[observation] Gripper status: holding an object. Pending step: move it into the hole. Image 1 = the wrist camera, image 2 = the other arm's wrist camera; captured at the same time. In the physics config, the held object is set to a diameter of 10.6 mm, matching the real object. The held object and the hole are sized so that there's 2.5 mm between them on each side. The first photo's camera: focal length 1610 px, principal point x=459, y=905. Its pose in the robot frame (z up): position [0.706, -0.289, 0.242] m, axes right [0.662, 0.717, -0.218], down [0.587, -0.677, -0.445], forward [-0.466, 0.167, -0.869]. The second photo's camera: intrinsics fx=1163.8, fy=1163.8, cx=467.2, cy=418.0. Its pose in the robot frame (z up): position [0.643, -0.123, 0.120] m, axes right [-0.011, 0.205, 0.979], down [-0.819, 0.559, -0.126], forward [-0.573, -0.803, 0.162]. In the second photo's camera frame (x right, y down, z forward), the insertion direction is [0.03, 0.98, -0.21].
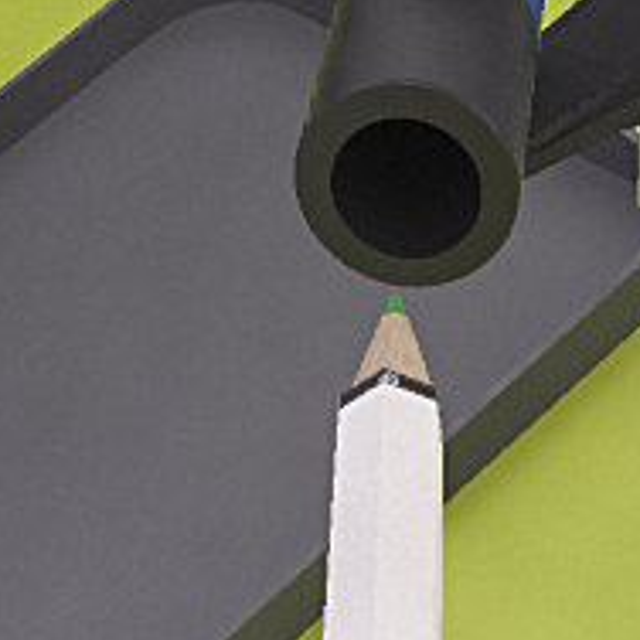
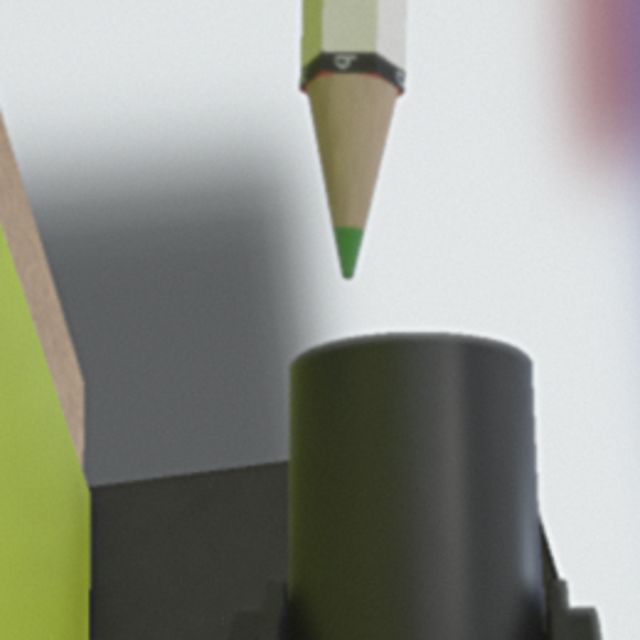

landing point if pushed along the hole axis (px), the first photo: x=406, y=244
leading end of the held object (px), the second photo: x=347, y=277
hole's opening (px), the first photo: x=406, y=191
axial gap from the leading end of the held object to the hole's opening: 9 mm
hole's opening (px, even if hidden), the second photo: x=411, y=365
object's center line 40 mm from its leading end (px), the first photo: x=386, y=565
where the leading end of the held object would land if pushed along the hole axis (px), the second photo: x=348, y=368

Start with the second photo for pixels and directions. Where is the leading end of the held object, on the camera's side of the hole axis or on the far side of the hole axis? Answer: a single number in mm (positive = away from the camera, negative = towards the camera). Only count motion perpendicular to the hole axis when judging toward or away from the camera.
1

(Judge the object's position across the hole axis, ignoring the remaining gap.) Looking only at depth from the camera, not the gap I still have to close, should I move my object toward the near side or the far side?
Toward the near side.
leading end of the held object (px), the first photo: x=395, y=299
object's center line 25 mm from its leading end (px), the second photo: x=353, y=33
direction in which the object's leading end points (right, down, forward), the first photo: [0.00, -0.81, 0.59]

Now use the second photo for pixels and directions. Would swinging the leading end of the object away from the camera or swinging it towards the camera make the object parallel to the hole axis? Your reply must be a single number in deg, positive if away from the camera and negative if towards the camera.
-6
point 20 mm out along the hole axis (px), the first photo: x=382, y=314
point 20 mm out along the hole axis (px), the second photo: x=407, y=170

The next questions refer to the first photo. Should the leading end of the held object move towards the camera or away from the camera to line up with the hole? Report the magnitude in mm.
towards, 6 mm

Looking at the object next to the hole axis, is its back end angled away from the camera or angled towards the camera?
towards

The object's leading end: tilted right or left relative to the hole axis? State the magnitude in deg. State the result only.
left, 5°

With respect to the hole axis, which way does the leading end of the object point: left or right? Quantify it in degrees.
left, 5°
